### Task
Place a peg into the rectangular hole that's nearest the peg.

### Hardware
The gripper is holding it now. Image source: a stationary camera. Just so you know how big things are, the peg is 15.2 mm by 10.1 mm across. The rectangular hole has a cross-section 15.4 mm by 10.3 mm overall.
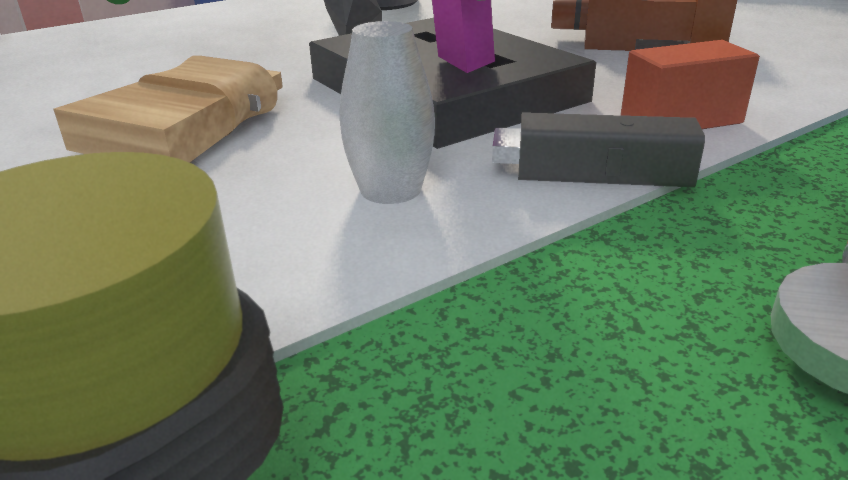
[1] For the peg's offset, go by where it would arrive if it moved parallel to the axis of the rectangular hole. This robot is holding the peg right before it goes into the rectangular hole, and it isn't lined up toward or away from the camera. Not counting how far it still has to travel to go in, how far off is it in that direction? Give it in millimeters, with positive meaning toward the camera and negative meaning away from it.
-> +5.2 mm
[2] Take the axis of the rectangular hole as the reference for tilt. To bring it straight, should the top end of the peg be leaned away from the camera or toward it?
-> Lean it 9 degrees away from the camera.
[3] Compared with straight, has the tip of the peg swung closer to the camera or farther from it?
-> farther
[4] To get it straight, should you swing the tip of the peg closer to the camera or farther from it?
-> closer
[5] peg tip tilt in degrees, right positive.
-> 5
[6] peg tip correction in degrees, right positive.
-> -5
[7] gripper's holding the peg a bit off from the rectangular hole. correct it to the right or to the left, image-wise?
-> to the right
